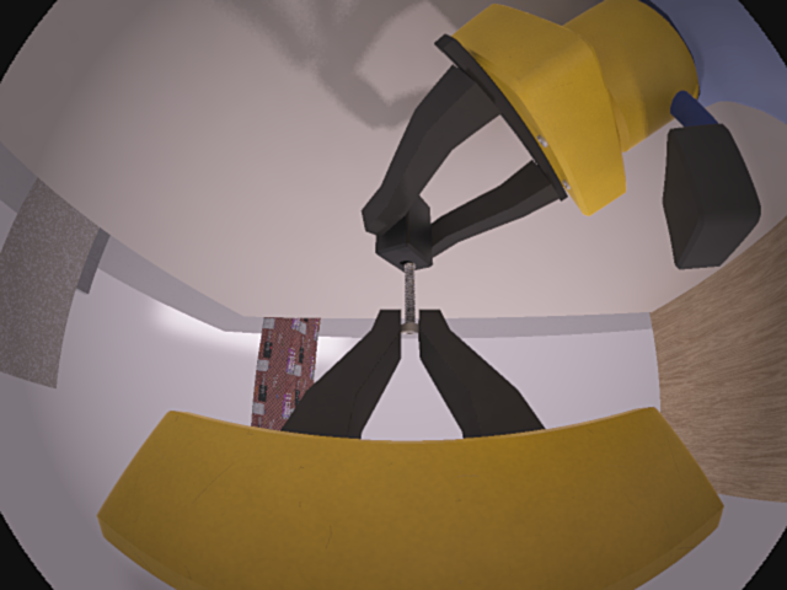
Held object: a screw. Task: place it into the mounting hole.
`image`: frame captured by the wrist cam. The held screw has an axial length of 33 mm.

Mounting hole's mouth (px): (405,263)
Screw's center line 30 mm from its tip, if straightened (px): (410,327)
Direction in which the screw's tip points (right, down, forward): [0.01, -0.95, 0.30]
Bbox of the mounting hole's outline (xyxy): [399, 261, 411, 266]
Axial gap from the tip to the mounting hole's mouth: 6.3 mm
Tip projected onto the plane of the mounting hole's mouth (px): (409,253)
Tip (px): (409,264)
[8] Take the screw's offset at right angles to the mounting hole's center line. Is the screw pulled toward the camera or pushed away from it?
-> pulled
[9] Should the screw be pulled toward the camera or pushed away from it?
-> pushed
